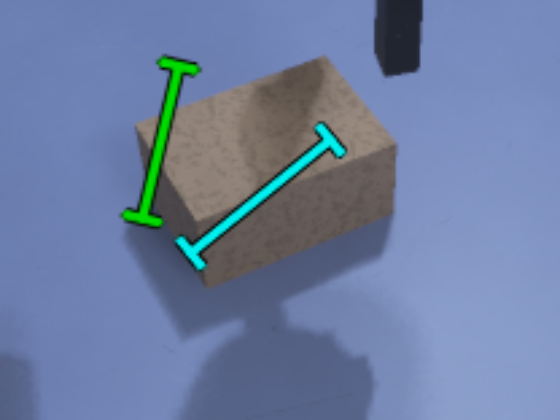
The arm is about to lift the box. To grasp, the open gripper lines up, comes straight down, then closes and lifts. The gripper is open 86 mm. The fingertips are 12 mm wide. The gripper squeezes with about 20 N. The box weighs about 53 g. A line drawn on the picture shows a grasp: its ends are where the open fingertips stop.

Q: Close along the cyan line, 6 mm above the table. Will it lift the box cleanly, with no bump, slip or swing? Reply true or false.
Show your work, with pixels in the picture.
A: Open fingertips: [190, 253] and [330, 140]
Way in: a finger hits the box at [320, 73].
Answer: false
